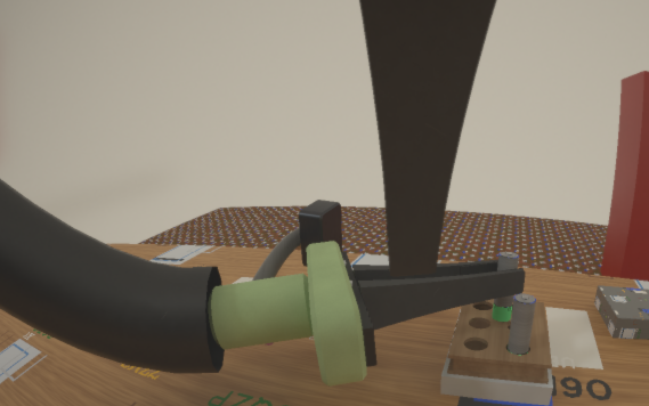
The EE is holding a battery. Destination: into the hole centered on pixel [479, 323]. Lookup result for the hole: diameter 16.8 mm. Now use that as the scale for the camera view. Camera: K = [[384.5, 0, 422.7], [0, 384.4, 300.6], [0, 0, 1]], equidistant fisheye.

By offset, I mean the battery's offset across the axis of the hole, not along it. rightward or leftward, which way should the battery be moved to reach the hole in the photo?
leftward
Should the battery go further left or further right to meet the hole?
left
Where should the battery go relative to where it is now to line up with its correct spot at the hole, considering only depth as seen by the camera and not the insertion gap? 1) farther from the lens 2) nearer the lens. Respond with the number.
2
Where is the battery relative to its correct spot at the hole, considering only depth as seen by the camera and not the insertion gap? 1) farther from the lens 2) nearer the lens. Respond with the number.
1
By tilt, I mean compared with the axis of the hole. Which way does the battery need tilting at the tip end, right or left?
Right
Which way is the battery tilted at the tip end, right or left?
Left
